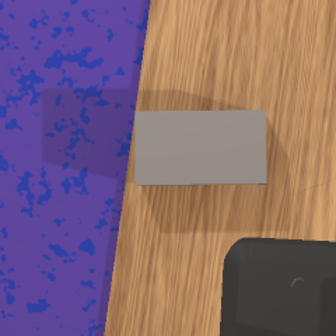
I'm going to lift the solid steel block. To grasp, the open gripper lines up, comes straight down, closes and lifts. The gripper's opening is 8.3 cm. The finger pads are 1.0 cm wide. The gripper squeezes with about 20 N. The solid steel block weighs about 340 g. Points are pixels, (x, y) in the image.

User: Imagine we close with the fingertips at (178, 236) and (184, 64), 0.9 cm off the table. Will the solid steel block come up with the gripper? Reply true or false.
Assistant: true
